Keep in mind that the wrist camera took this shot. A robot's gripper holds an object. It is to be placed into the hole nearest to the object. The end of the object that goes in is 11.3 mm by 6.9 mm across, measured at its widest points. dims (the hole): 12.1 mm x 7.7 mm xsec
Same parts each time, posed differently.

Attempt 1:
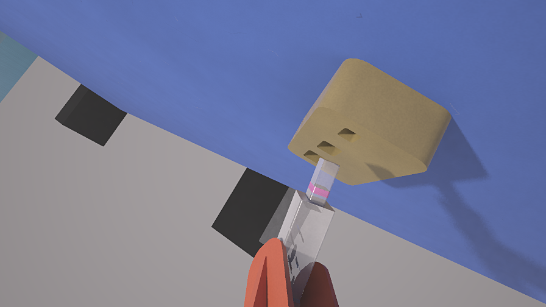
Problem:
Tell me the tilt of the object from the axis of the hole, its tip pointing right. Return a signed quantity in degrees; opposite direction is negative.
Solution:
-7
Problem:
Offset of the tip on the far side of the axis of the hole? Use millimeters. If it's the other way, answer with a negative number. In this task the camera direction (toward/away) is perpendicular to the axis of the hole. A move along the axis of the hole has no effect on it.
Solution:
-0.2
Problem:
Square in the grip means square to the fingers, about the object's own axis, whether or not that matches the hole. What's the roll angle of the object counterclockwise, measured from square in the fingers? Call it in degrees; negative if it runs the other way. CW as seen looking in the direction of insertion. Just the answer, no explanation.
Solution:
+14
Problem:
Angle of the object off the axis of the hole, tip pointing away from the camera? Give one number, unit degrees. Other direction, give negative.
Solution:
-17
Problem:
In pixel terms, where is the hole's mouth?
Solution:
(348, 135)
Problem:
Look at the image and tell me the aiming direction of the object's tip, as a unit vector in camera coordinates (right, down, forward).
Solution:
[0.35, -0.93, -0.08]
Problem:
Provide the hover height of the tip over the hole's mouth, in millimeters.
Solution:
13.7

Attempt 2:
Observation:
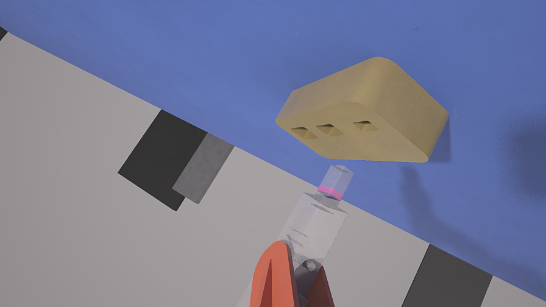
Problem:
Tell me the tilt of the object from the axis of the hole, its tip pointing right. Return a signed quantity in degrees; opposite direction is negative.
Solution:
0
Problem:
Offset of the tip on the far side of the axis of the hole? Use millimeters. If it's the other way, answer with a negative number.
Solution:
0.0
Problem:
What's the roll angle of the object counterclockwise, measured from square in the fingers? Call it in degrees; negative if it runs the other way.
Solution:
0
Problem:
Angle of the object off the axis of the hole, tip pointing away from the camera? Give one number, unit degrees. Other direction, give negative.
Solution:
0
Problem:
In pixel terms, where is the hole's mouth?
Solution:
(365, 126)
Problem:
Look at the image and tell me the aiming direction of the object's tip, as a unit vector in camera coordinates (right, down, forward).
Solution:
[0.50, -0.85, 0.19]
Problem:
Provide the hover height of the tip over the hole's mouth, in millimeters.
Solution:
23.0

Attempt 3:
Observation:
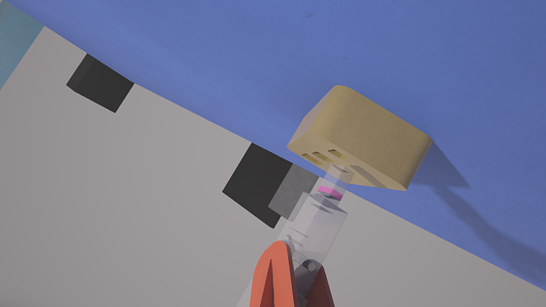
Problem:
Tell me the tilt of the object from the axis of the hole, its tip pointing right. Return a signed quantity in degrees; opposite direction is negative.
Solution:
-1
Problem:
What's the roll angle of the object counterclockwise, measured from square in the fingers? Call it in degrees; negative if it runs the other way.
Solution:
0
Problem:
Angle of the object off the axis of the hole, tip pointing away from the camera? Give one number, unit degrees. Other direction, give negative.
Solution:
+6
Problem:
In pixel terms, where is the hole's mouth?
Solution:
(337, 154)
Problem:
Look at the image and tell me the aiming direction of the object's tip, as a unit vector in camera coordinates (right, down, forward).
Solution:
[0.50, -0.85, 0.19]
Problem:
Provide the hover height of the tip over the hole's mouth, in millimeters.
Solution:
4.7

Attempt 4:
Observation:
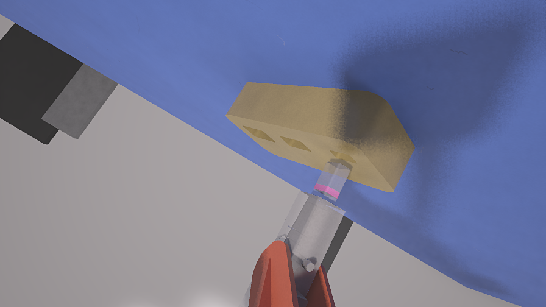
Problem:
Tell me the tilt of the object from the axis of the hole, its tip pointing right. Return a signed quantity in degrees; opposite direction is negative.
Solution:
-2
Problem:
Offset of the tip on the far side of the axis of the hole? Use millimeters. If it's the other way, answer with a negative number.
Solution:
-0.2
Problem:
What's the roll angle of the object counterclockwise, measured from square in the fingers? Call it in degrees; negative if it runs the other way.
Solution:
0
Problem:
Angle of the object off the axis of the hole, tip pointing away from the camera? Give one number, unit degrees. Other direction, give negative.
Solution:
-3
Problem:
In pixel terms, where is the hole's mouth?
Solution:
(342, 156)
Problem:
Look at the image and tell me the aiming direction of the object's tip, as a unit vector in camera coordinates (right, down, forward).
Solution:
[0.46, -0.88, 0.15]
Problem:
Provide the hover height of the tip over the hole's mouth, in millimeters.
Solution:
4.6

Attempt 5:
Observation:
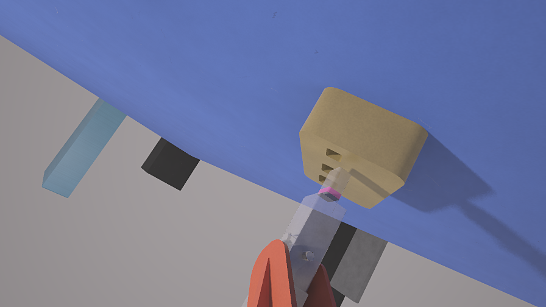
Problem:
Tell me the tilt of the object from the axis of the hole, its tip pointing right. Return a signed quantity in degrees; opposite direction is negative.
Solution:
0
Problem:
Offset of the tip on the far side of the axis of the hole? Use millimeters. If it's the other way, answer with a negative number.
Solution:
+7.2
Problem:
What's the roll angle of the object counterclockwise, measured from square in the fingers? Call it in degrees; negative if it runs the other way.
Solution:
+11
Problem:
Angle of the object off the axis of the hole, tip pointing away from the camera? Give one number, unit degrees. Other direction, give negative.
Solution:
+10
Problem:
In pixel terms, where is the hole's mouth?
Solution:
(333, 155)
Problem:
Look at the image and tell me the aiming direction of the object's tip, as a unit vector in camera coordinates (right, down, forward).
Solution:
[0.50, -0.79, 0.36]
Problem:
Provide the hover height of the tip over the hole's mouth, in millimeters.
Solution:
4.0

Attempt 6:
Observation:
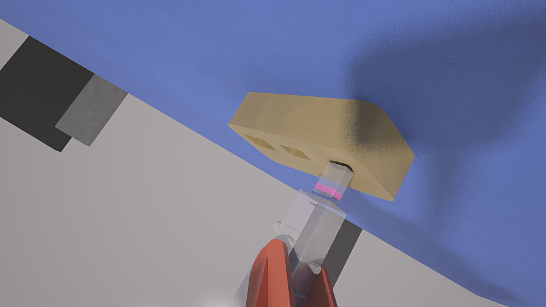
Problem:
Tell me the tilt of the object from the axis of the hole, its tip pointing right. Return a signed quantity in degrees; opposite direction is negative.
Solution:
0
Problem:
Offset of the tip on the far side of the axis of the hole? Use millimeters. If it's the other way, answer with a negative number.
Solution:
0.0
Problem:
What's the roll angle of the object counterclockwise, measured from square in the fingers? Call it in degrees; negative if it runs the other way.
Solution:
-20
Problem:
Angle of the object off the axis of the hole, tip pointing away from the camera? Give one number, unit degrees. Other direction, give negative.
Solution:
0
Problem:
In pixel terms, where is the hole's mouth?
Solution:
(341, 165)
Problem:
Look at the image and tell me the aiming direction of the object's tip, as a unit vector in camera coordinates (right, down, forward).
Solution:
[0.50, -0.85, 0.19]
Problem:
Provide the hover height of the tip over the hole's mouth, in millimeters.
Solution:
0.9

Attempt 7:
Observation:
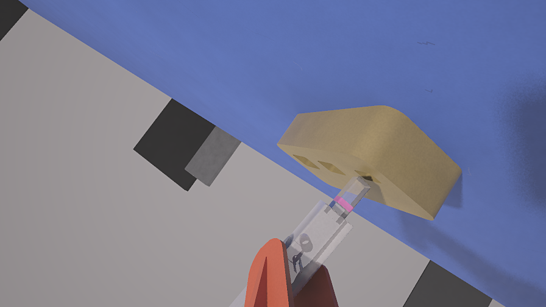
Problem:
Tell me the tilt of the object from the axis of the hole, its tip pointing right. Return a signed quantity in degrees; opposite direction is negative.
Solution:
+7
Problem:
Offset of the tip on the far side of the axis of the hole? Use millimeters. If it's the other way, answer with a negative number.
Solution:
+1.2
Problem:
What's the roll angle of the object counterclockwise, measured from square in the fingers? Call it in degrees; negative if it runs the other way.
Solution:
+21
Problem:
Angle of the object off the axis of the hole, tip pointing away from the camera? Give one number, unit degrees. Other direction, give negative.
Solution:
-4
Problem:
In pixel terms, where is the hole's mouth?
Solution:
(367, 176)
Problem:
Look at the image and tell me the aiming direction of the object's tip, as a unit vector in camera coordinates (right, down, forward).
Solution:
[0.65, -0.76, 0.03]
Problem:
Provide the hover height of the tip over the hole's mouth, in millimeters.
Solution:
2.8

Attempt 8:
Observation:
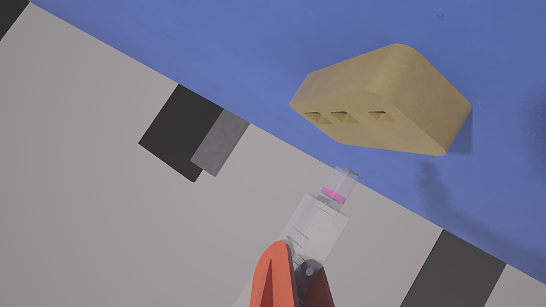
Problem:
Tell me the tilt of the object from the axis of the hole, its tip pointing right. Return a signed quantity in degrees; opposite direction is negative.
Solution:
0
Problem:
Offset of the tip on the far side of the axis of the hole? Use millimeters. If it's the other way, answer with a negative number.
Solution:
+0.1
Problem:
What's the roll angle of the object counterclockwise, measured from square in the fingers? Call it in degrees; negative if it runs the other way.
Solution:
0
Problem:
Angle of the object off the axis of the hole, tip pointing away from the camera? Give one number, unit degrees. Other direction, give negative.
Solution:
0
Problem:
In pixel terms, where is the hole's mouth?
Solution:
(381, 116)
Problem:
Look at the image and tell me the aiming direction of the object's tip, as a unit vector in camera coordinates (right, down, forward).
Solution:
[0.53, -0.84, 0.09]
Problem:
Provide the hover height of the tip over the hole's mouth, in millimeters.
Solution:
28.5
